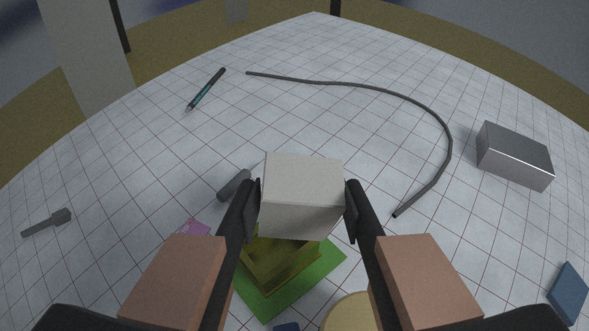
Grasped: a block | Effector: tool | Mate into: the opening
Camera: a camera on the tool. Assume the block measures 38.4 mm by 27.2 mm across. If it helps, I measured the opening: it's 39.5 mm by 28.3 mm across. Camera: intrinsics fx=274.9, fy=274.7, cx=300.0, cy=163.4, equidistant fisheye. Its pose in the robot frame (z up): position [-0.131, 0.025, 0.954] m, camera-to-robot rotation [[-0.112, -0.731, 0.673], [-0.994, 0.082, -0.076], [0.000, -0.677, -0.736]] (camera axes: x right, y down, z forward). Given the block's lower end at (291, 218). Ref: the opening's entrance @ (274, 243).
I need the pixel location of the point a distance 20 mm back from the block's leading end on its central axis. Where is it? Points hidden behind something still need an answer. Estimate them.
(296, 203)

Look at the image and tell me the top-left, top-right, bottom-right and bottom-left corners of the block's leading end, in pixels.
(262, 197), (320, 202), (321, 240), (259, 235)

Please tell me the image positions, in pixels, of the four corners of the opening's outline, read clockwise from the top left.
(239, 245), (283, 214), (309, 240), (263, 275)

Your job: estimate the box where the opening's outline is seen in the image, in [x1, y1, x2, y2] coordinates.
[239, 214, 309, 275]

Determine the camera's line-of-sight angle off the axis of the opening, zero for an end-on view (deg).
27

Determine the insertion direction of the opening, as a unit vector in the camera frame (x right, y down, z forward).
[0.00, 0.68, 0.74]

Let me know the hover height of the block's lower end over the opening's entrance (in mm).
29.5

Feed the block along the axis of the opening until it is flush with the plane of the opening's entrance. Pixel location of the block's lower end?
(292, 240)

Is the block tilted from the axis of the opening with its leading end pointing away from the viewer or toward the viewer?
Away

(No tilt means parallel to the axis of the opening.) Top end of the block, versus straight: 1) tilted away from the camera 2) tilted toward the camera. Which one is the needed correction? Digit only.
1

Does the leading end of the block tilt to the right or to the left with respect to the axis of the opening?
Left

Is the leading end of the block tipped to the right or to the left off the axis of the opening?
Left

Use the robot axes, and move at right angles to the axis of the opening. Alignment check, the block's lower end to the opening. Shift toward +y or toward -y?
+y

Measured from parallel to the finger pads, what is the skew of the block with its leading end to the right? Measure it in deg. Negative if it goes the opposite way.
-9

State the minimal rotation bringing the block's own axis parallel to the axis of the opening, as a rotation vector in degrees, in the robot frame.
[-9, 8, 0]

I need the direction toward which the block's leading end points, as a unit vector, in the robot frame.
[0.14, 0.15, -0.98]

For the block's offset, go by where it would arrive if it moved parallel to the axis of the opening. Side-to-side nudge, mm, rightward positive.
-12.8 mm

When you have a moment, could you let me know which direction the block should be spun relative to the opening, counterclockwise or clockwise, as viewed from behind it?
Counterclockwise

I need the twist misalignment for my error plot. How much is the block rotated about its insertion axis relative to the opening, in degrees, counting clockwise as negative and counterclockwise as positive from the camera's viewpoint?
-41°

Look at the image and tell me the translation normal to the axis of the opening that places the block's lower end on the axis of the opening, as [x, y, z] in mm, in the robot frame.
[-1.1, 12.7, 0.0]
